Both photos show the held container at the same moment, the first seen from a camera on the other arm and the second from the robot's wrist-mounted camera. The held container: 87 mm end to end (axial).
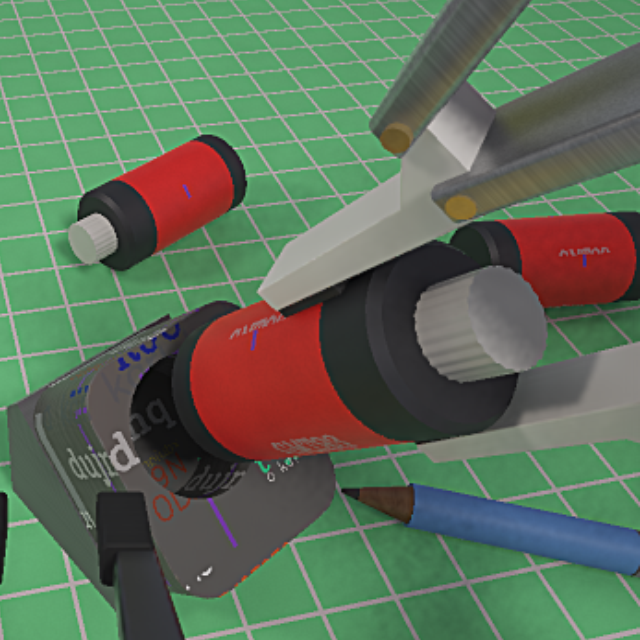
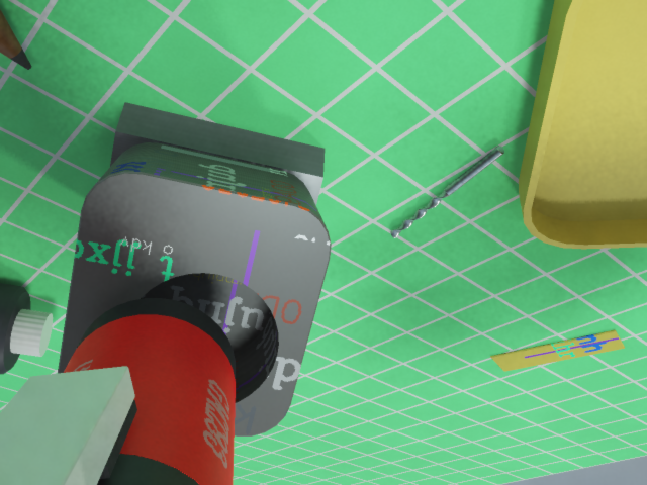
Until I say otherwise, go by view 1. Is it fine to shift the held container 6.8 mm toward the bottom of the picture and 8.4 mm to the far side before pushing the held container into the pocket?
No. That move goes the wrong way. Shift the held container 6.8 mm toward the bottom of the picture and 8.4 mm to the near side. Then push it straight in.
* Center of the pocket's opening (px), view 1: x=195, y=423
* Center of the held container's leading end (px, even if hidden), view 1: x=230, y=390
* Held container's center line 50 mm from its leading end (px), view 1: x=360, y=356
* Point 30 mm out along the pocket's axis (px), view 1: x=259, y=411
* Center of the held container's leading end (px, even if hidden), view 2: x=157, y=365
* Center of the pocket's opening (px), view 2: x=202, y=344
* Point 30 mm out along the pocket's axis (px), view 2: x=196, y=408
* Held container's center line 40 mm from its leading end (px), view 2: x=130, y=471
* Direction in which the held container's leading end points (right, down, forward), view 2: [-0.12, -0.32, 0.94]
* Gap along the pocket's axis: 7.8 mm
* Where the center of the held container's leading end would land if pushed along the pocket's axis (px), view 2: x=160, y=350
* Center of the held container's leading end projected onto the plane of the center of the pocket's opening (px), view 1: x=214, y=394
